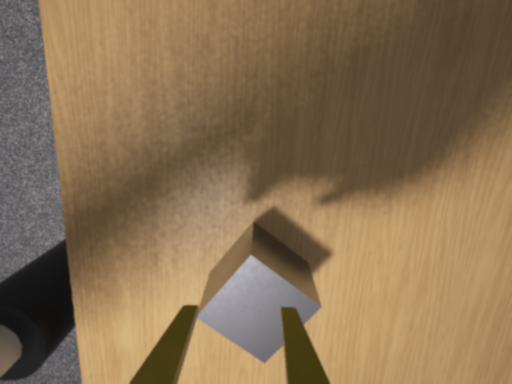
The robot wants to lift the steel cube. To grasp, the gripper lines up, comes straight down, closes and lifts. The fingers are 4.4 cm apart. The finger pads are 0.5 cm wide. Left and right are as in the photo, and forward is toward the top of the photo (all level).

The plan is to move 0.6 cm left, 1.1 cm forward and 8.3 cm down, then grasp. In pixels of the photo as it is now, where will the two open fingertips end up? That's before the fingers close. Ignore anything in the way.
(210, 230) and (266, 231)

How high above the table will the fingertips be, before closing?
2.9 cm

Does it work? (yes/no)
no
